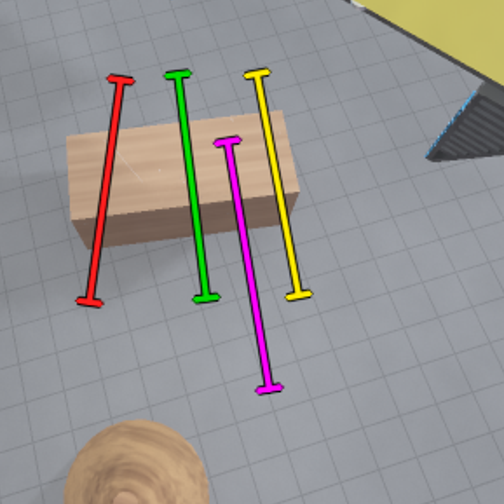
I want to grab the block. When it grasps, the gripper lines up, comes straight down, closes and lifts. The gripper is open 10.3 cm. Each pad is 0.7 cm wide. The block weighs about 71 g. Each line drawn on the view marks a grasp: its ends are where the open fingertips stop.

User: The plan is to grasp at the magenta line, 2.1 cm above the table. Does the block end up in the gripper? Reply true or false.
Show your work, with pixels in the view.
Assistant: Open fingertips: (227, 141) and (269, 388)
Way in: a finger hits the block at (220, 123).
Answer: false
